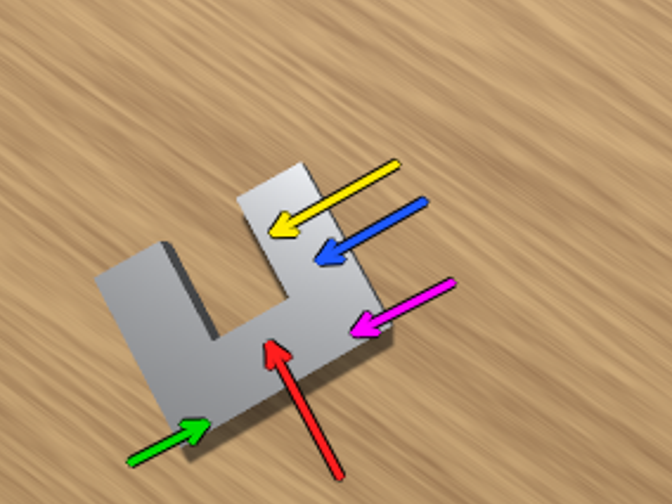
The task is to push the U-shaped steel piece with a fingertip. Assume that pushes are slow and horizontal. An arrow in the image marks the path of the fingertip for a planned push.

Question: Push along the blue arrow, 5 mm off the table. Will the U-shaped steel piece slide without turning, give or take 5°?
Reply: Yes
